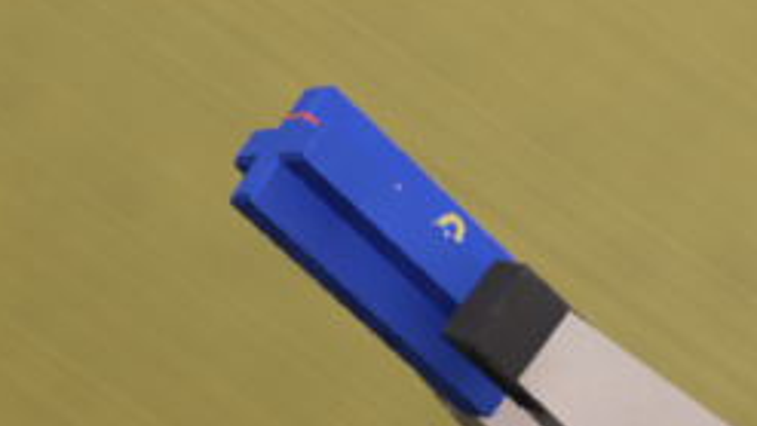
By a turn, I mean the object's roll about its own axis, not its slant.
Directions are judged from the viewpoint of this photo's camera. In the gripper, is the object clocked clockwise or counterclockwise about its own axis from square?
counterclockwise
